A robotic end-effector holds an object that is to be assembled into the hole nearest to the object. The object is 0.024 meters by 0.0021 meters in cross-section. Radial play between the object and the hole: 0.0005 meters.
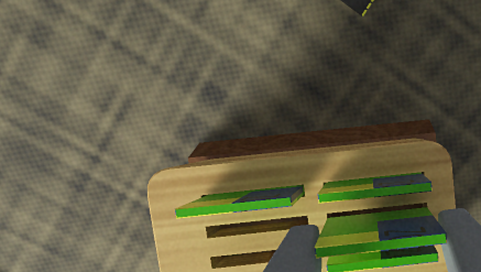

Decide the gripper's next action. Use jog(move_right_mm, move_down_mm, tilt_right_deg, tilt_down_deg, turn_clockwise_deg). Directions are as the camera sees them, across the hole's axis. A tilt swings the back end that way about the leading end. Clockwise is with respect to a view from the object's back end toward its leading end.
jog(0.0, -0.1, 0, 0, 0)
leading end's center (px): (377, 216)
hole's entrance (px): (377, 213)
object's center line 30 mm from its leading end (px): (380, 243)
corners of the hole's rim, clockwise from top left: (326, 213), (427, 202), (428, 214), (327, 225)

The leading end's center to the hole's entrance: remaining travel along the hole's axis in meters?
Hard to tell from nearly end-on: about 0.0000 to 0.0060 m. A side view would help.
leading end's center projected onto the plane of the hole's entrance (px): (377, 214)
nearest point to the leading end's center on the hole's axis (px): (377, 216)
